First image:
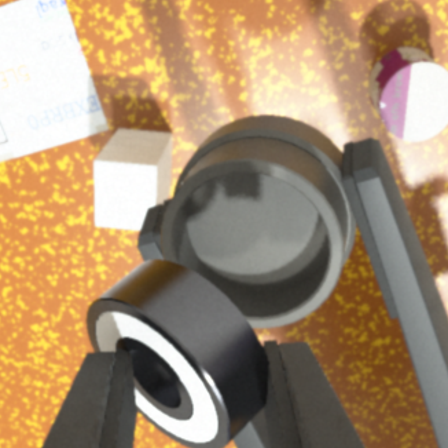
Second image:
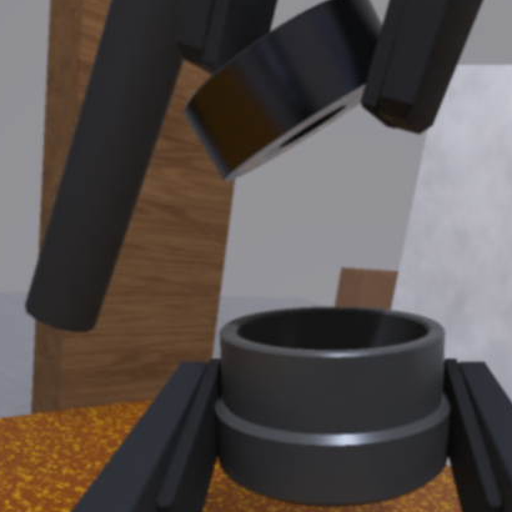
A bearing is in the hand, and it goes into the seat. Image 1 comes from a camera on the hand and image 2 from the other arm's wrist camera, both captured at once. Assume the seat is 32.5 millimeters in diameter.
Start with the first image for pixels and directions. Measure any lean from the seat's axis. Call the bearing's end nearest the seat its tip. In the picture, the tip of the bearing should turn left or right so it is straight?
left

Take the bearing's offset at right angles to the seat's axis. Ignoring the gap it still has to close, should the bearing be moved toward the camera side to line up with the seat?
Yes

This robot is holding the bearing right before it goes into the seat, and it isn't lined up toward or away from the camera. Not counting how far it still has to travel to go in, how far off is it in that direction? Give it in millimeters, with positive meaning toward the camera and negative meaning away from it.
-2.1 mm

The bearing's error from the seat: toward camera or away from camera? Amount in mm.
Away from camera, 2.1 mm.

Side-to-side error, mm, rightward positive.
-2.2 mm

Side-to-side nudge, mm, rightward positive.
2.2 mm

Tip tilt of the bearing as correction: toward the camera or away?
As correction, the tip should be tilted 22° away from the camera.

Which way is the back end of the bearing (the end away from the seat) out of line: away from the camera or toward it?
Away from the camera

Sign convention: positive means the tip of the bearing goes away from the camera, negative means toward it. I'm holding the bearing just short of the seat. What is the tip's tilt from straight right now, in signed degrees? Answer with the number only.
-22
